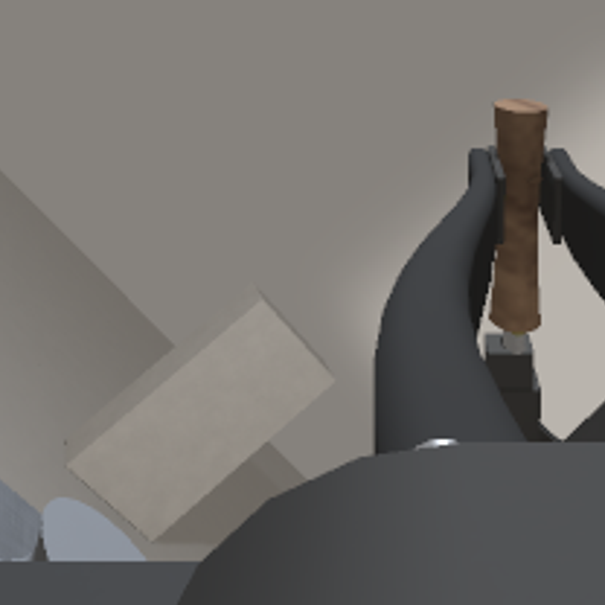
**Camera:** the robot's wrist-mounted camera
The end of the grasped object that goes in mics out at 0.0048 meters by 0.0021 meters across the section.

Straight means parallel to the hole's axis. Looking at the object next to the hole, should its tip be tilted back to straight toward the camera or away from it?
Its tip should be tilted back toward the camera.
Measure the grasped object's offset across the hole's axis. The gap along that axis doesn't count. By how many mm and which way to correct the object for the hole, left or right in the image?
1 mm left
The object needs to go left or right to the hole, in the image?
Left
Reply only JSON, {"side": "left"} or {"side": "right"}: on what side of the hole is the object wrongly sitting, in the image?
{"side": "right"}
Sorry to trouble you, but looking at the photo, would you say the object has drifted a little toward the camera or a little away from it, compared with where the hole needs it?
toward
